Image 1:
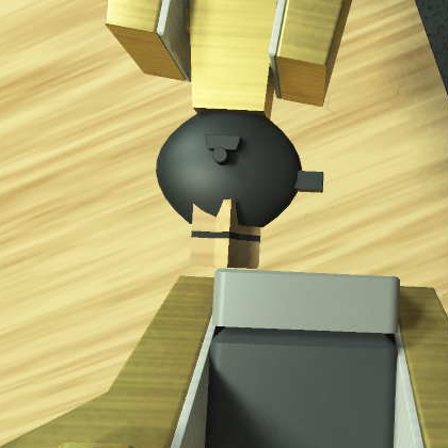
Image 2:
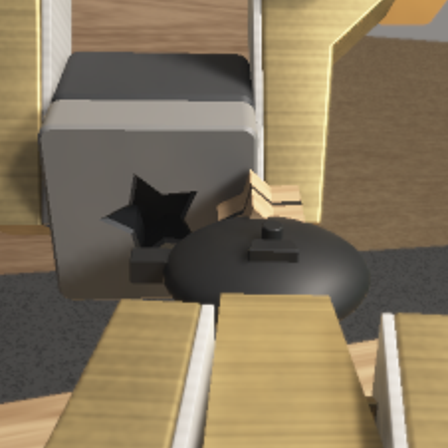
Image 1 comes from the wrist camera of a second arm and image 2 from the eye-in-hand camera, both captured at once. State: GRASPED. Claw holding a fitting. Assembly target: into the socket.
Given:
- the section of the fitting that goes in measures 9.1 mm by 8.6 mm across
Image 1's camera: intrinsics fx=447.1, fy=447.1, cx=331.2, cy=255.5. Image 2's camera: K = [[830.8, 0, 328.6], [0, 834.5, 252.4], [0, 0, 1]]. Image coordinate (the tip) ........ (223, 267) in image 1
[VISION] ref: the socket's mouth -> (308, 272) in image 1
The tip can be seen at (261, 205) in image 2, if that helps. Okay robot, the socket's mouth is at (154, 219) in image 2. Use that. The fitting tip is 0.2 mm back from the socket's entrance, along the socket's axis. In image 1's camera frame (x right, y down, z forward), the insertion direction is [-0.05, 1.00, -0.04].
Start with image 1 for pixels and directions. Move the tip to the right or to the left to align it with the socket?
right
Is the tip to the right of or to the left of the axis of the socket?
left
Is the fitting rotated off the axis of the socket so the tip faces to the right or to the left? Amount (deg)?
0°
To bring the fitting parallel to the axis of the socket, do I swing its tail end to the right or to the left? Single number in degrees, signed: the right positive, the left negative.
0
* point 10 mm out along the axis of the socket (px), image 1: (312, 203)
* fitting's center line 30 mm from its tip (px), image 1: (236, 53)
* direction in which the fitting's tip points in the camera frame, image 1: [-0.05, 1.00, -0.04]
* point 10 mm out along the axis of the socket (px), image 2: (148, 270)
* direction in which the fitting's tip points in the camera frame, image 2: [-0.12, -0.54, 0.83]
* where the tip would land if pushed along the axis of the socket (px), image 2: (261, 204)
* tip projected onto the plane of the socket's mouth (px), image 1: (223, 268)
